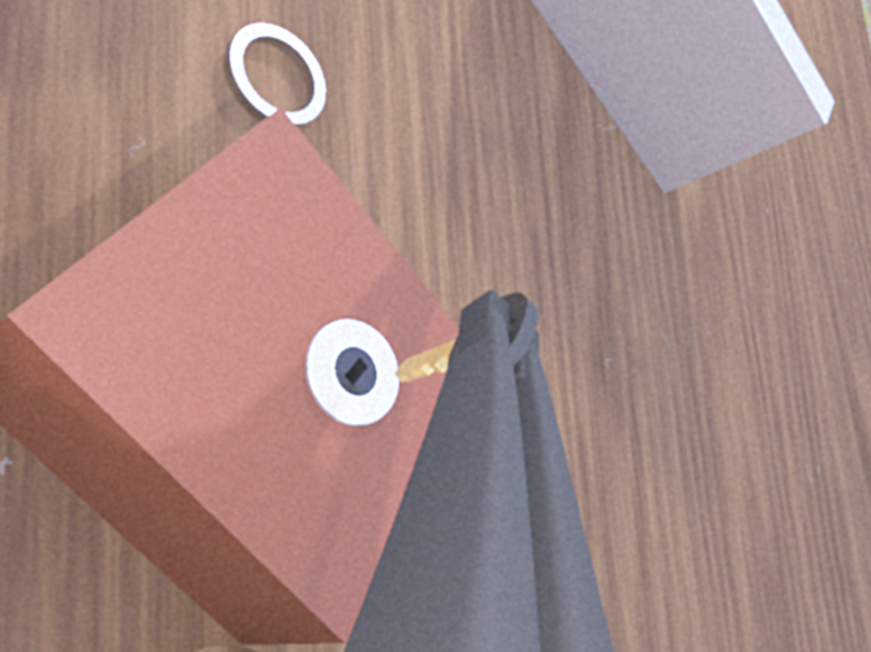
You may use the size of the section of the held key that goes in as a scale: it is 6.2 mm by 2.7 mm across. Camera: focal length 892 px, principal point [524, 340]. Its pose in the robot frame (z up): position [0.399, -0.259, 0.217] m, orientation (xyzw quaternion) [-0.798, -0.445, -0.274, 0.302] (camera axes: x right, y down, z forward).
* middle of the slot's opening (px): [356, 371]
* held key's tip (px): [399, 375]
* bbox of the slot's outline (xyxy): [343, 356, 368, 386]
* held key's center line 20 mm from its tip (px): [457, 353]
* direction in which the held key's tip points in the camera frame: [-0.72, 0.27, 0.64]
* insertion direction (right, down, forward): [-0.71, 0.24, 0.67]
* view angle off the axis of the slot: 37°
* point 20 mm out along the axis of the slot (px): [408, 351]
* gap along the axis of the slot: 1.0 cm
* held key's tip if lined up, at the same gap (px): [380, 362]
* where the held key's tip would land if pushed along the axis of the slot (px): [374, 383]
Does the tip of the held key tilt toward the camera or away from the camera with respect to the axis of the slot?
toward
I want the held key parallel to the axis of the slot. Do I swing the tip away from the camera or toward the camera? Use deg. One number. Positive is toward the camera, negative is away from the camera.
-2
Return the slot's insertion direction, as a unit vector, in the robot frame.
[0.00, 0.00, -1.00]
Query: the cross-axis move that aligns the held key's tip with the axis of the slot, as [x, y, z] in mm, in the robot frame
[-4.9, -2.9, 0.0]
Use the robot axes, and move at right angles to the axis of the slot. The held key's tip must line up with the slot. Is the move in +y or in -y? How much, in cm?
0.3 cm -y
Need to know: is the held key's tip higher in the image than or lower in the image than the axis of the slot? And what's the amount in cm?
0.4 cm lower
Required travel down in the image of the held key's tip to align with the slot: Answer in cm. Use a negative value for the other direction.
-0.4
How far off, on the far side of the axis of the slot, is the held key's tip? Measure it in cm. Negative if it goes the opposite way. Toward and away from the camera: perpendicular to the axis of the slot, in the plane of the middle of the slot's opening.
0.4
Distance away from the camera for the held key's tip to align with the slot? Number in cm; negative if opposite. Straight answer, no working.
-0.4
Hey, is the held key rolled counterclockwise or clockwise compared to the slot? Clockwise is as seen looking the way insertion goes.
counterclockwise
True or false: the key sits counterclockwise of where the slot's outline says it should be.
True.
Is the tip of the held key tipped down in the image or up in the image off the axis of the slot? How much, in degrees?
1° down
